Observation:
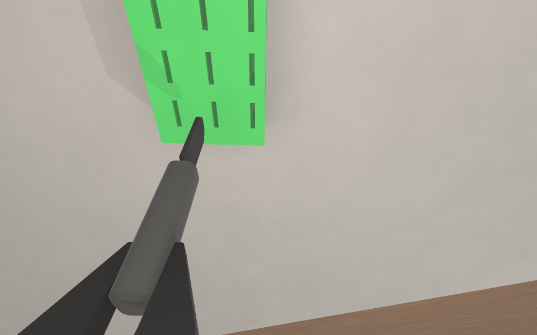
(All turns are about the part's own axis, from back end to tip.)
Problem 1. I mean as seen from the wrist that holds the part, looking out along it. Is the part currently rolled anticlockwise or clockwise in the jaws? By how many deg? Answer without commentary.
0 deg
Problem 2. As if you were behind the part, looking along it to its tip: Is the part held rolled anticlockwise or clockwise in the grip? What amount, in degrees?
0 deg
